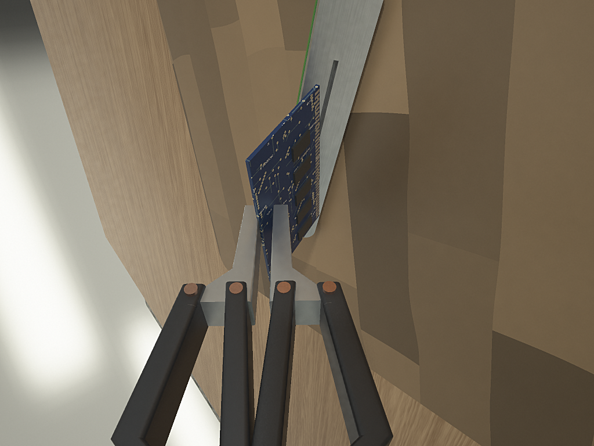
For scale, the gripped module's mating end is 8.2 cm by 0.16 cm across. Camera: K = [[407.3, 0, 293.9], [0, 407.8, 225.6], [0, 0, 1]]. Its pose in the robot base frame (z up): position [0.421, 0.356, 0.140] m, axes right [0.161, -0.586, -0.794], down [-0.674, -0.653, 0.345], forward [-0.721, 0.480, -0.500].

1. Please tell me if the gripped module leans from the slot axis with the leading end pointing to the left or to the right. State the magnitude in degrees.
Right, 32 degrees
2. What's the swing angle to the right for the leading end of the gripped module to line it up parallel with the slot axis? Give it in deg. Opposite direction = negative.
-32
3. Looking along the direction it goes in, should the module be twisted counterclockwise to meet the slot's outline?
No.
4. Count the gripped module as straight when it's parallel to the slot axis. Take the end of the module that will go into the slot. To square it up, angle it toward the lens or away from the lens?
Away from the lens
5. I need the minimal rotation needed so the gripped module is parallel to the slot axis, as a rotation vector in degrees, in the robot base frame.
[30, 7, 10]
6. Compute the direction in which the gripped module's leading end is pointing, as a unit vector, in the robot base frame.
[0.20, 0.39, -0.90]
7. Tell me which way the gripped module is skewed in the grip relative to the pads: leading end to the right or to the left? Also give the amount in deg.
Right, 32 degrees
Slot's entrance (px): (316, 140)
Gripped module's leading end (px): (318, 160)
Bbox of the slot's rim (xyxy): [300, 63, 337, 198]
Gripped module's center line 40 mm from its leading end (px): (272, 219)
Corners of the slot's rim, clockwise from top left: (332, 63), (337, 63), (304, 198), (300, 198)
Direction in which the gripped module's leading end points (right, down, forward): [0.52, -0.70, 0.49]
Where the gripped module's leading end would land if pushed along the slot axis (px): (316, 141)
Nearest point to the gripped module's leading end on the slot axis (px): (318, 160)
